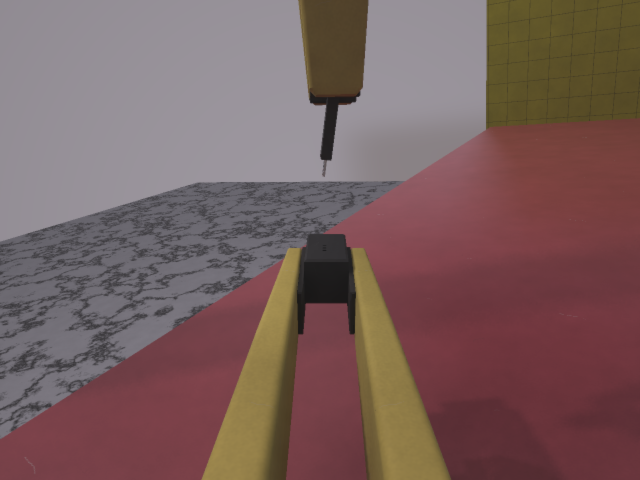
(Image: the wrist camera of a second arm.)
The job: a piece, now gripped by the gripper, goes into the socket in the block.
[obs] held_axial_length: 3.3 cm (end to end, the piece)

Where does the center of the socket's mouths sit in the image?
(324, 247)

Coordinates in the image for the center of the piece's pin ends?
(323, 175)

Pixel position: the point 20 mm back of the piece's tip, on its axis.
(331, 114)

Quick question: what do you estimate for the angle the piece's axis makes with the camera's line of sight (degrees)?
82 degrees

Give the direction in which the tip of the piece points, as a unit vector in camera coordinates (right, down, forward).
[-0.12, 0.95, 0.28]

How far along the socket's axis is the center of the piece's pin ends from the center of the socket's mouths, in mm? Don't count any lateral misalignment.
26.1 mm

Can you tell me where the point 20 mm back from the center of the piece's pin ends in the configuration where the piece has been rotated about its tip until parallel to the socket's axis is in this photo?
(323, 113)

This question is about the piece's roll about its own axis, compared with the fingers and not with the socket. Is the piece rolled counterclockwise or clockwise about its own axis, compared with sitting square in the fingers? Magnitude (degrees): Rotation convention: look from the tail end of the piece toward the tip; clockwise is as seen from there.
Counterclockwise, 1 degree

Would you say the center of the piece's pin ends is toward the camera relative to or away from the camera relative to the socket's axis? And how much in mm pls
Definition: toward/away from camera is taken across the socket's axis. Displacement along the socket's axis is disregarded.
Toward, 1.2 mm

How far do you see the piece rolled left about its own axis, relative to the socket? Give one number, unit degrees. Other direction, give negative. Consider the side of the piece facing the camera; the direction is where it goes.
-2

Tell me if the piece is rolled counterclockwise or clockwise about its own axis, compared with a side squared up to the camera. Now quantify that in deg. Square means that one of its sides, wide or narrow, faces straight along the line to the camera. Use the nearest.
Counterclockwise, 3 degrees

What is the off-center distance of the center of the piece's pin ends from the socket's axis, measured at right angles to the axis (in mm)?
1.2 mm
